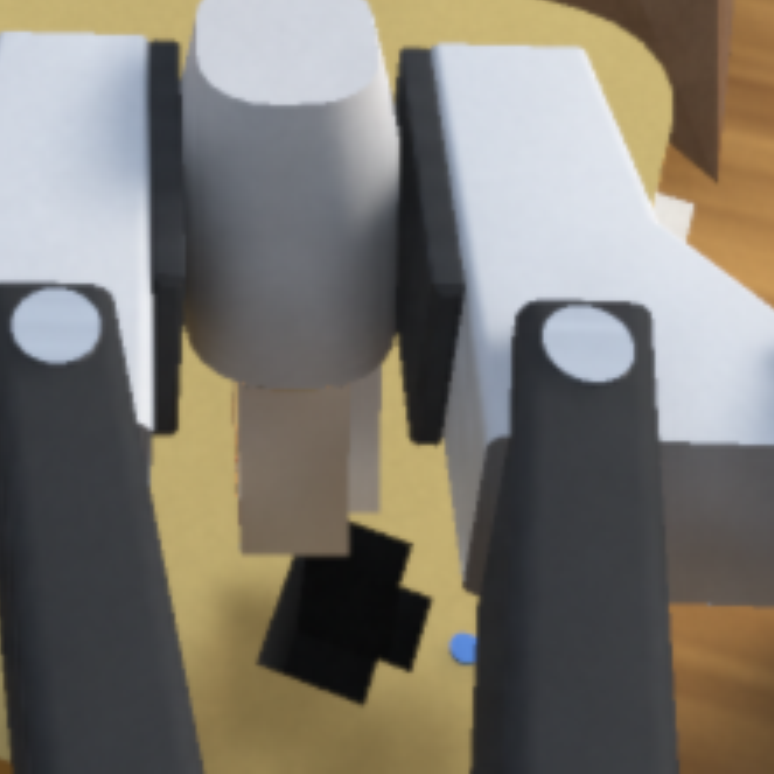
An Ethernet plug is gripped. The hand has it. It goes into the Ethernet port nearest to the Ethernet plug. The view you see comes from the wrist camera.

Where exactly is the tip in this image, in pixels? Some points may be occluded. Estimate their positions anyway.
[288, 483]
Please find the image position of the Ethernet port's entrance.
[336, 602]
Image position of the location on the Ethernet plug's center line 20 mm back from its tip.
[287, 242]
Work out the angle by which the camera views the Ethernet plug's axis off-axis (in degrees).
42
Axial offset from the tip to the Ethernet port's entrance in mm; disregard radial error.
10.7 mm
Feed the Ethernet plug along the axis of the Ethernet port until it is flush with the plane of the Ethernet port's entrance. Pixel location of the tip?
[279, 580]
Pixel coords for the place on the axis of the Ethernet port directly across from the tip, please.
[348, 505]
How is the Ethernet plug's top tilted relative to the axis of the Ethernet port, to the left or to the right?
left
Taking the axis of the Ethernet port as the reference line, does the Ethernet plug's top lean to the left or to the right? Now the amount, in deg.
4° left
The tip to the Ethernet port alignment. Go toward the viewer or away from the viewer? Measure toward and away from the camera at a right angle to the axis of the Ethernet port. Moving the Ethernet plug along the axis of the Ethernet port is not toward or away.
toward
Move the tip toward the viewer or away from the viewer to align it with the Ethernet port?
toward
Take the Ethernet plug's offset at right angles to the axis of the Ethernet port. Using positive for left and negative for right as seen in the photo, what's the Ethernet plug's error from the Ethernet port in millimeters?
+3.8 mm
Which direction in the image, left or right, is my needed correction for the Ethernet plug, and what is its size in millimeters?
Right, 3.8 mm
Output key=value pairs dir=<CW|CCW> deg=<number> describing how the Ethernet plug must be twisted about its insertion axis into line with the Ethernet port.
dir=CW deg=20
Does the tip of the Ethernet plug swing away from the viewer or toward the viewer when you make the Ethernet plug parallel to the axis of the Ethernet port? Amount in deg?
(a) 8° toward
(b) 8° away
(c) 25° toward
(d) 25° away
b
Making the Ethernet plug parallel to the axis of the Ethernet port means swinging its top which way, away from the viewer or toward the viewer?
toward
